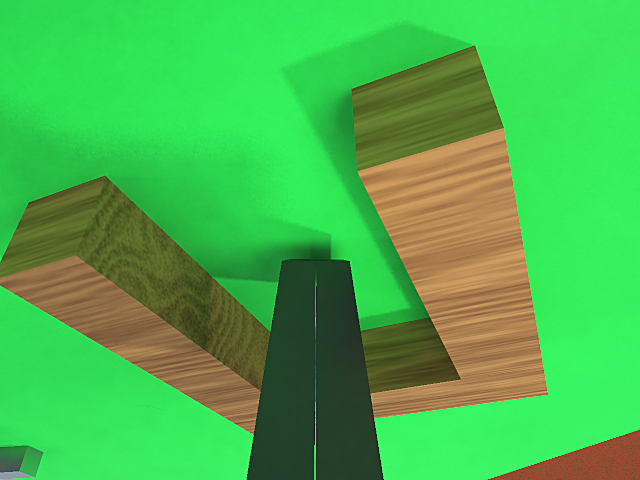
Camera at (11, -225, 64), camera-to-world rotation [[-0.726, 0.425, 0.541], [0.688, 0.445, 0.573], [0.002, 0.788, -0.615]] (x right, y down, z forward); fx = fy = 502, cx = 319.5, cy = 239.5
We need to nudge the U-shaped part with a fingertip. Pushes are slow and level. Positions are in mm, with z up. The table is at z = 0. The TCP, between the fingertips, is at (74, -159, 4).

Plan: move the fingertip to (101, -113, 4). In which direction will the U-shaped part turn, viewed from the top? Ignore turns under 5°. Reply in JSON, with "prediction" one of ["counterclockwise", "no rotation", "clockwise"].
{"prediction": "no rotation"}

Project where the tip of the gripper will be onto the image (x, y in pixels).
(357, 375)

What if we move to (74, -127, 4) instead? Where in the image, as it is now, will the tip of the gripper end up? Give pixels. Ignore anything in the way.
(403, 329)
